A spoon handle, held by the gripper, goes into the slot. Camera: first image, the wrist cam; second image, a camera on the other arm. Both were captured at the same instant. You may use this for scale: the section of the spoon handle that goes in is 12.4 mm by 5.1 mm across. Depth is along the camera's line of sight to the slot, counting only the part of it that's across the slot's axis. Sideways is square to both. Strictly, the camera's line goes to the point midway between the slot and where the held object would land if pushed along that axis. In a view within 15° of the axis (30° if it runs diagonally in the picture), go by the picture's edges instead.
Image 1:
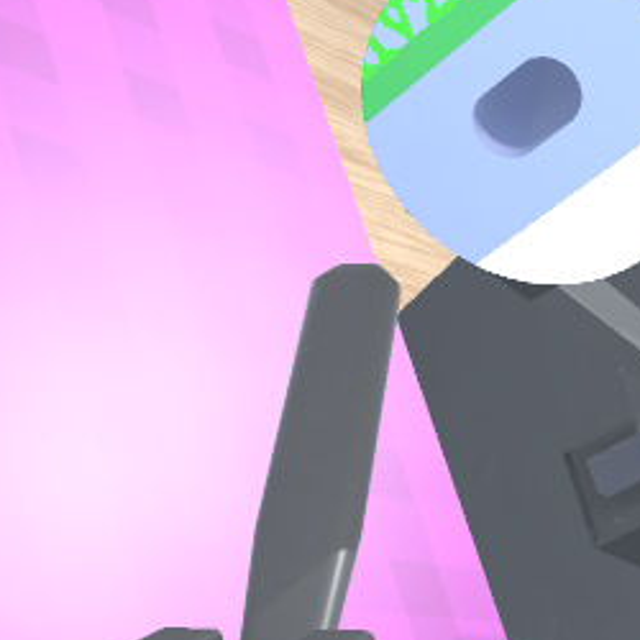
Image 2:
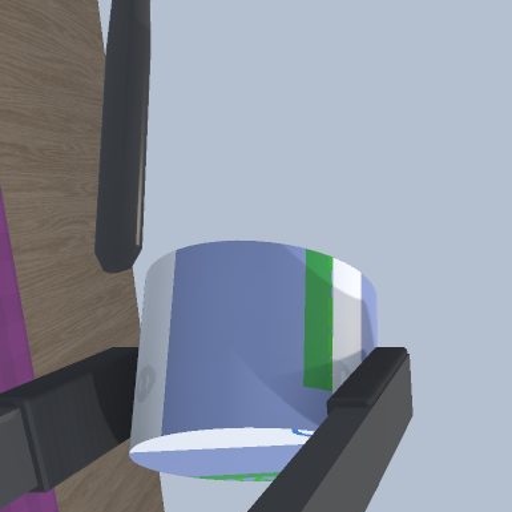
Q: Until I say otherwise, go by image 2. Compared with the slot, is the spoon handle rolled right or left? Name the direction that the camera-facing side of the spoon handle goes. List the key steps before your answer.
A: Across its leading end, its midline runs from (110, 266) to (124, 270)
Matched to the slot, that would run from (113, 266) to (120, 271)
So it's rolled about 35° left
Final answer: Left
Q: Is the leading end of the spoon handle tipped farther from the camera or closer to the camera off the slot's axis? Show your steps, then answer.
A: Leading end at (117, 268)
50 mm back along its center line: (127, 60)
If it were straight, that would be at (137, 78)
The difference has a component of 17.0 px closer to the camera
At about 3.03 px/mm, that's 17.0 / 3.03 = 5.6 mm
Its rear end leans asin(5.6 / 50) = 6° that way, so its leading end points farther from the camera
Final answer: Farther
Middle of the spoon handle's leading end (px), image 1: (359, 273)
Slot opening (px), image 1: (526, 108)
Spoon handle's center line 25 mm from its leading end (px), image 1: (337, 386)
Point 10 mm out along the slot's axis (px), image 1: (517, 141)
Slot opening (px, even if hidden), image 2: (274, 300)
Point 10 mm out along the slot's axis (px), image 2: (276, 260)
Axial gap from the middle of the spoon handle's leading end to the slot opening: 7.5 mm
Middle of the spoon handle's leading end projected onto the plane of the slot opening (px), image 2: (113, 300)
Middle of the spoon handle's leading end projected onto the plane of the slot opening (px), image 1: (370, 247)
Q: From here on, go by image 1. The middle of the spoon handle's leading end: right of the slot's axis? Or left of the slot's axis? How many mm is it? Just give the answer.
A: 13.1 mm left
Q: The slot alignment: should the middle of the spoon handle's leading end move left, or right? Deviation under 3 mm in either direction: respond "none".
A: Right
